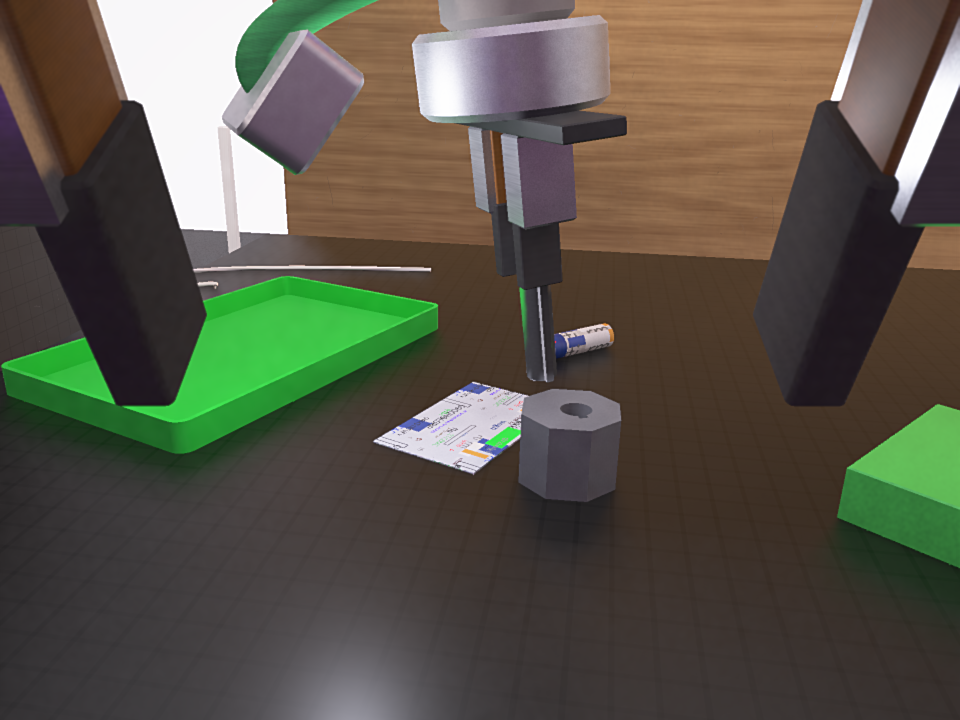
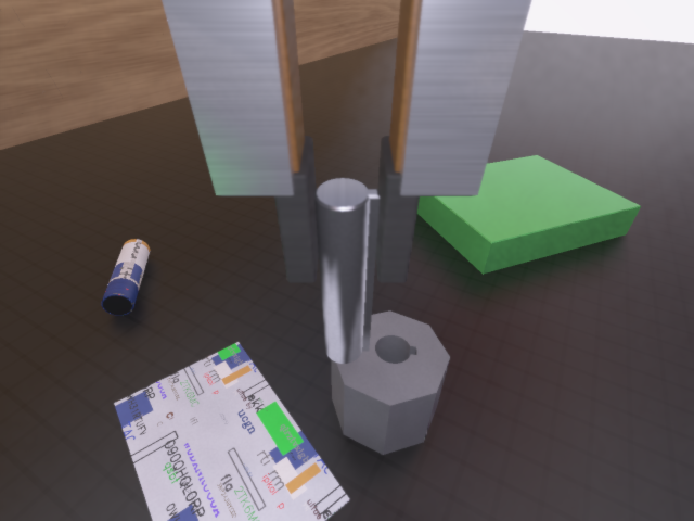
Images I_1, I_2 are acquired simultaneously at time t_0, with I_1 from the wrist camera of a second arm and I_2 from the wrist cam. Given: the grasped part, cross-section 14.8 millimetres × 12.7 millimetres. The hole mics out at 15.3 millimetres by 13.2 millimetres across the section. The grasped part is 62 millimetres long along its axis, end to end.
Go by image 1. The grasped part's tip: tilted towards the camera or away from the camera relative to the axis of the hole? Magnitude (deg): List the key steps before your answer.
If it were straight, the grasped part would be seen about 68° from end-on
It's seen about 66° from end-on
Its back end leans 68 - 66 = 2° towards the camera, so its tip points away from the camera
Answer: 2° away

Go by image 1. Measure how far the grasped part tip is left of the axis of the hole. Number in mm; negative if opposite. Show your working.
Tip at [542, 375], hole at [576, 409]
Gap along the axis ≈ 9.0 mm
Pushed straight in, it lands at [541, 395]
Its miss has a component of 35.9 px left
Scale that way ≈ 2.4 px/mm
Offset = 35.9 / 2.4 = 15.0 mm
Answer: +15.0

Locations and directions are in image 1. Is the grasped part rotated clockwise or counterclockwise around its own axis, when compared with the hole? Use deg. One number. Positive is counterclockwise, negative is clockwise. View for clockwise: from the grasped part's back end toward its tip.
+5

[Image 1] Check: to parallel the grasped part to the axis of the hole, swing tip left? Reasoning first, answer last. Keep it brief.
Tip at [542, 375]
30 mm back along its center line: [536, 308]
If it were straight, that would be at [545, 307]
The difference has a component of 8.5 px left
At about 2.45 px/mm, that's 8.5 / 2.45 = 3.5 mm
Its back end leans asin(3.5 / 30) = 7° that way, so its tip points right
Answer: Yes

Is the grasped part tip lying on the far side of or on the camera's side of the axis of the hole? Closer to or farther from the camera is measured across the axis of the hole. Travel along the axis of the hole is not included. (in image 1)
Far side

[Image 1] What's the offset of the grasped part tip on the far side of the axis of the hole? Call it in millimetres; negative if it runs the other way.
+12.7
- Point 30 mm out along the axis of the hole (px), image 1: [580, 340]
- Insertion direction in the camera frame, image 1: [-0.02, 0.93, 0.35]
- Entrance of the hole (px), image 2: [393, 348]
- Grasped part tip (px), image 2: [343, 347]
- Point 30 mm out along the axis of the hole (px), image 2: [401, 286]
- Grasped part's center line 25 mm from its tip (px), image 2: [343, 299]
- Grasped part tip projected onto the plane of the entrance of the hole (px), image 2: [343, 364]
